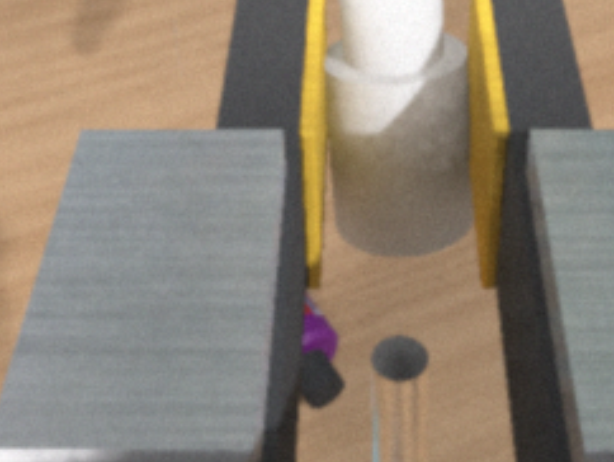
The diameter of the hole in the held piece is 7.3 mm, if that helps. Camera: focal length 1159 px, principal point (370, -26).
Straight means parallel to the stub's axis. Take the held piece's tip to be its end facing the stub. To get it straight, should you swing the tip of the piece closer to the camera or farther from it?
farther
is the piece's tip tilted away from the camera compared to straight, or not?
no
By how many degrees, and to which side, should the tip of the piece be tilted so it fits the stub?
3.4° to the left
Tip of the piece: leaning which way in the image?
Right
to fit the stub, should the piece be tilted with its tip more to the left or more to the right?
left
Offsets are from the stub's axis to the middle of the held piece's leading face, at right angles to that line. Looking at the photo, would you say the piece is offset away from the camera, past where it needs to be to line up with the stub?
Yes
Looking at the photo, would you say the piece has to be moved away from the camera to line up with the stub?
No
